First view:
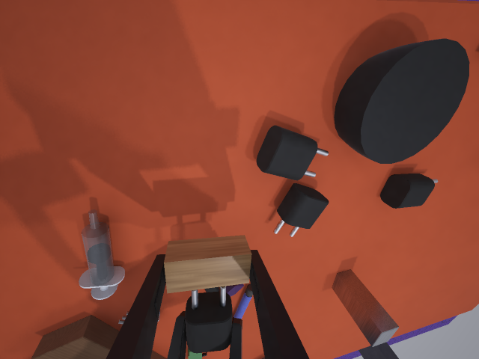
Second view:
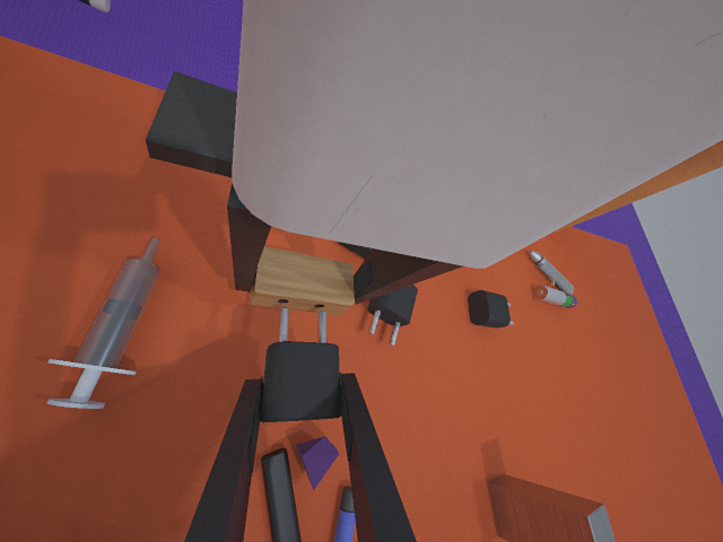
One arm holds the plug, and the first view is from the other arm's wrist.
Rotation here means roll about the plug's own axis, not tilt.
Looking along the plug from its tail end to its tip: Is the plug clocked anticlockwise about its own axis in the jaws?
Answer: no

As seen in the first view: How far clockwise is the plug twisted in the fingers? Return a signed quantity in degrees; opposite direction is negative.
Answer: -14

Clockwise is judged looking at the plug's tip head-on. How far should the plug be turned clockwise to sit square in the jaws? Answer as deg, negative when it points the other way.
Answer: 14

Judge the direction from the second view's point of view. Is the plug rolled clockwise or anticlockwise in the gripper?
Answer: clockwise
